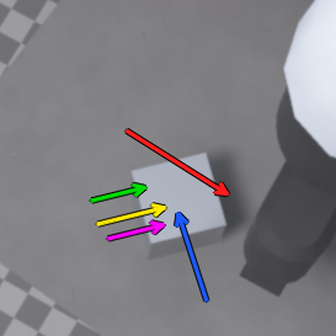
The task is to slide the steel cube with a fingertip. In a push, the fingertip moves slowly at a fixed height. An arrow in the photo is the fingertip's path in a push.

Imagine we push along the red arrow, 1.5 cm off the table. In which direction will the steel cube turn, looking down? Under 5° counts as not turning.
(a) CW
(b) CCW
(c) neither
a
